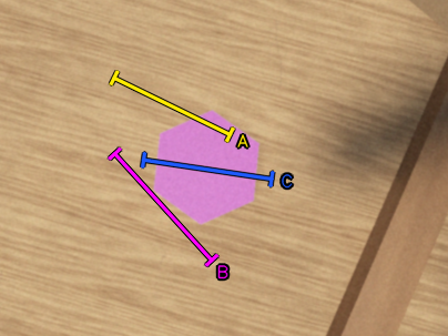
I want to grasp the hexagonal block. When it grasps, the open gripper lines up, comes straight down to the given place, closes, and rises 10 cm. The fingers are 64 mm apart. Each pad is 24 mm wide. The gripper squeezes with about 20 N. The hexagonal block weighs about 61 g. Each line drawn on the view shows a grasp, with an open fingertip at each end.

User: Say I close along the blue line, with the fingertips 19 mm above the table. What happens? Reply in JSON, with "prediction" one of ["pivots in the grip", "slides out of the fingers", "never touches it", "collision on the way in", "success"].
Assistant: {"prediction": "success"}
